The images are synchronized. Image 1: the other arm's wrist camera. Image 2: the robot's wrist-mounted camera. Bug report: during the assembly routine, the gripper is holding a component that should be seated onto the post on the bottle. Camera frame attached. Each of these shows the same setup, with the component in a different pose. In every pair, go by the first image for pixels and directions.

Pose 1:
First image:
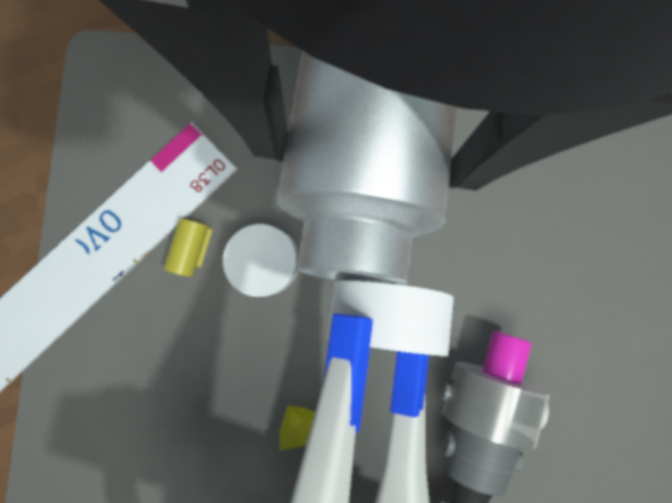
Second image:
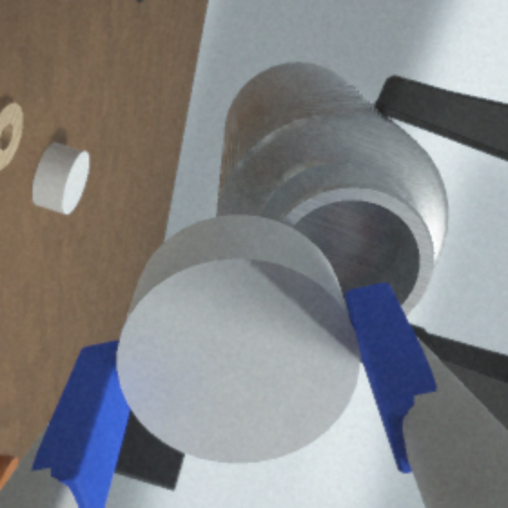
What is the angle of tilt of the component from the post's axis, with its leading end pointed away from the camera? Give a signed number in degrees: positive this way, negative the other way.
0
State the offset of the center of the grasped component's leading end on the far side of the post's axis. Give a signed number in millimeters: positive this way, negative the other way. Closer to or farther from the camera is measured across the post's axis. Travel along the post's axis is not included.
17.2
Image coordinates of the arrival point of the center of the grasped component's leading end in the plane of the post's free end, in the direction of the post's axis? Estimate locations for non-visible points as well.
(393, 288)

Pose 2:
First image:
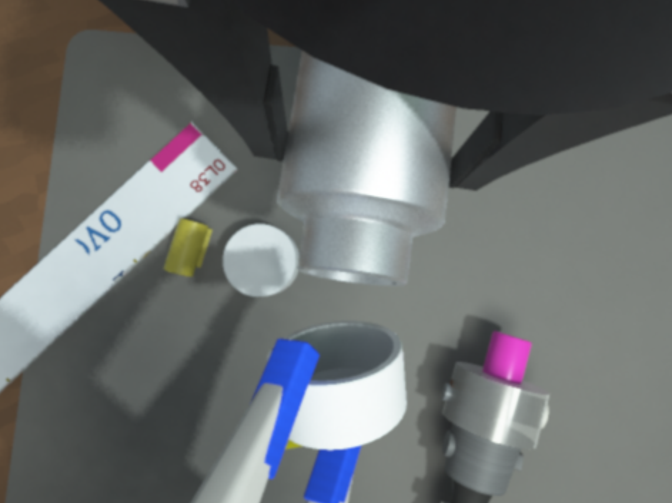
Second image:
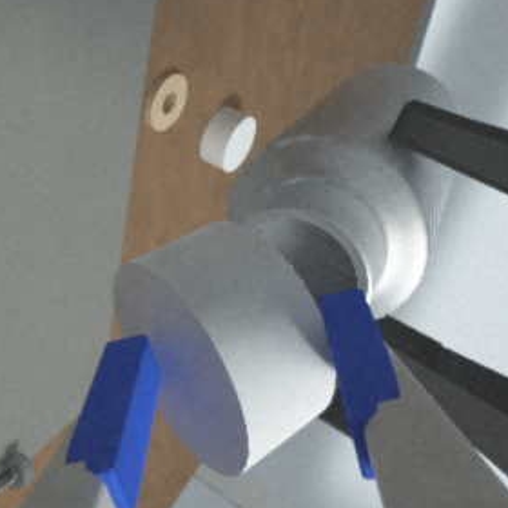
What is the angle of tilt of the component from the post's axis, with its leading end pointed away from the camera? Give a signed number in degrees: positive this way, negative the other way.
-25
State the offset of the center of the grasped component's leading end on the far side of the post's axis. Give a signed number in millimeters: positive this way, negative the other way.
1.1
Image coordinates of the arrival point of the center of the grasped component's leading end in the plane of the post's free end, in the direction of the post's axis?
(344, 277)
